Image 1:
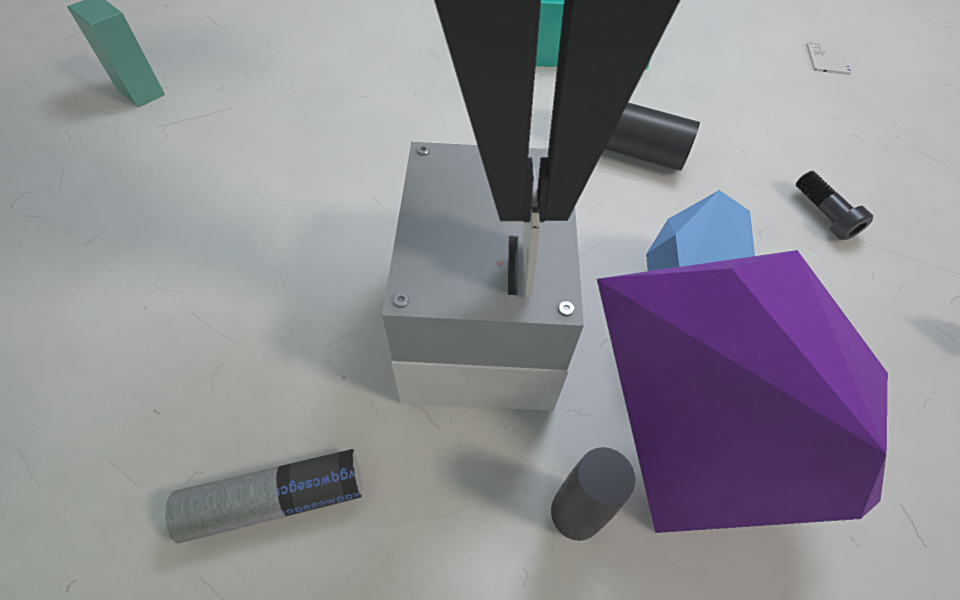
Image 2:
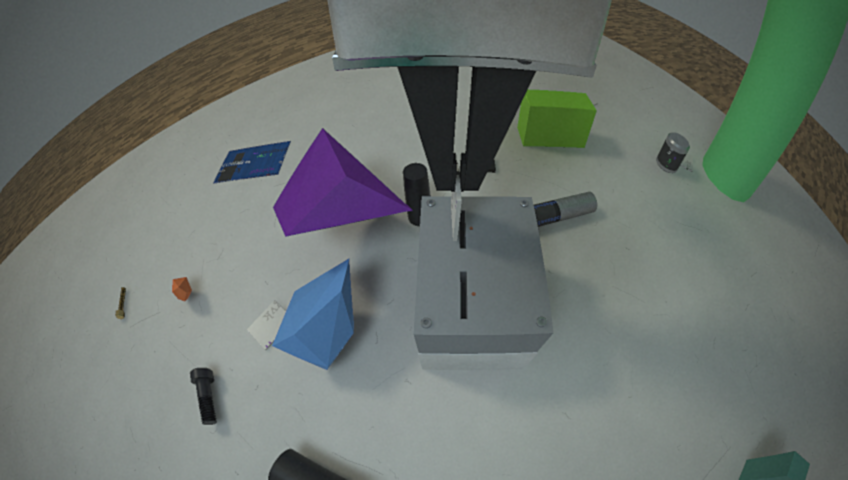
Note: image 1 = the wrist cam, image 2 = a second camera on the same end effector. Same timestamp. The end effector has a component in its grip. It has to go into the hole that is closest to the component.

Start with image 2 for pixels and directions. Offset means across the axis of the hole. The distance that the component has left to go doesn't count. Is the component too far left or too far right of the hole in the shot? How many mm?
Left, 4.7 mm

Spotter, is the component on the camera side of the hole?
No

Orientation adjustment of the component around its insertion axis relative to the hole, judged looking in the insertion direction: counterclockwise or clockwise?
clockwise

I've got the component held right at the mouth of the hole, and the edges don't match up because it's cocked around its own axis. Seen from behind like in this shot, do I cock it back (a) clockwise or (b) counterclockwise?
a

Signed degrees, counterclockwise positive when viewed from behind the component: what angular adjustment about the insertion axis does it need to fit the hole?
-2

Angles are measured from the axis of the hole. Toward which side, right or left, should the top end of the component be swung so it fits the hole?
left

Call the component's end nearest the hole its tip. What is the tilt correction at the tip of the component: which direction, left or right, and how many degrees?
Right, 3°
